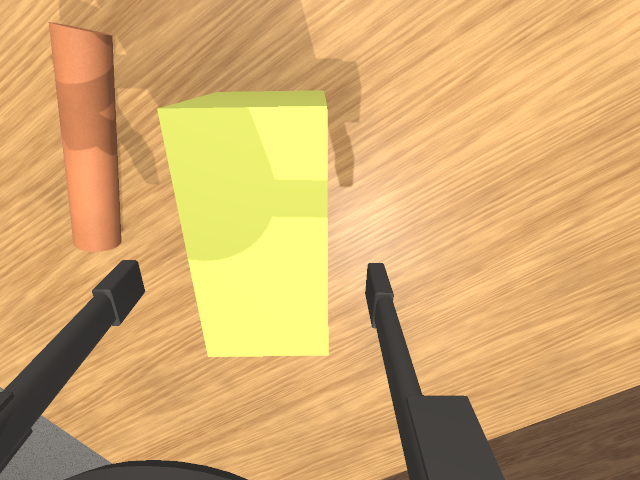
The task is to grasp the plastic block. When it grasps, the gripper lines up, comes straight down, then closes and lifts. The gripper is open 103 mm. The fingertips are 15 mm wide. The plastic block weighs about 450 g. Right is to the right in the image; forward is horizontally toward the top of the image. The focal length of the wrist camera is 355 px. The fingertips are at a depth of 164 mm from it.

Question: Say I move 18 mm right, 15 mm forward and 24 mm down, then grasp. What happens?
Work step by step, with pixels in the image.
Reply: Open fingertips: (192, 225) and (397, 228)
Their height above the table: 44 mm
Way in: clear.
The fingers overlap it by 36 mm from their tips.
Width at the pads: 56 mm
Once gripped, the pads press on it head-on.
Weight: about 450 g
Center of mass: (269, 215), 5 mm horizontally from the middle of where it's gripped
The pads can hold that.
Answer: It's held firmly, and lifts cleanly.
